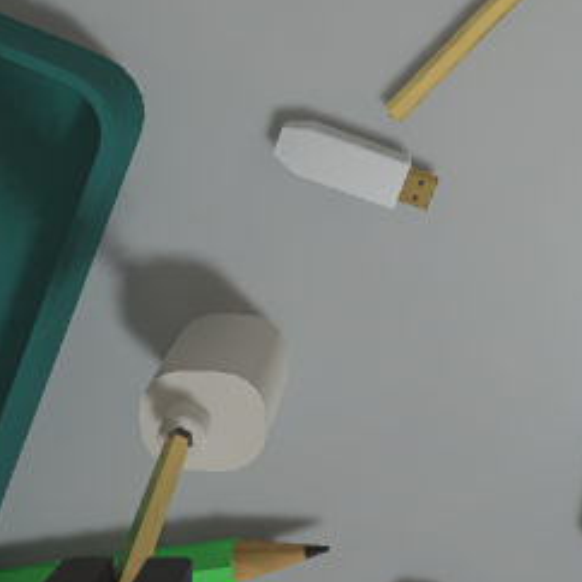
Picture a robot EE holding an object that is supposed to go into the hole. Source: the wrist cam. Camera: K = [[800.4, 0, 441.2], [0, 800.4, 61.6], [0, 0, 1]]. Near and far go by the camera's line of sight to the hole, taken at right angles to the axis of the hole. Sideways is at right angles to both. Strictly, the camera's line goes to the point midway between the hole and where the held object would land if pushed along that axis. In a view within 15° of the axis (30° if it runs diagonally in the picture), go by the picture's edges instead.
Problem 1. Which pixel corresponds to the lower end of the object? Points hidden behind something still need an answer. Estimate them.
(176, 444)
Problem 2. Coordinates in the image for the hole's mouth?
(180, 439)
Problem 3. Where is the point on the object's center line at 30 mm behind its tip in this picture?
(131, 568)
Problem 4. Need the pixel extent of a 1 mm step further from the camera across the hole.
4.5
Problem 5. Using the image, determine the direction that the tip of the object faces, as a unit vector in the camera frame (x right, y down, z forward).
[-0.08, -0.19, 0.98]
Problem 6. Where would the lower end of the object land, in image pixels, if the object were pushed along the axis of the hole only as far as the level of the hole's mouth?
(179, 438)
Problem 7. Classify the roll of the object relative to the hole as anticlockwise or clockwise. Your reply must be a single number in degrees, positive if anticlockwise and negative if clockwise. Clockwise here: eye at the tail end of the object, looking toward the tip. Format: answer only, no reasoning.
2
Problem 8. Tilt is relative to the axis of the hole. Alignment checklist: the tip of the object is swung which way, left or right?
left
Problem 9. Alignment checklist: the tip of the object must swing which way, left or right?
right
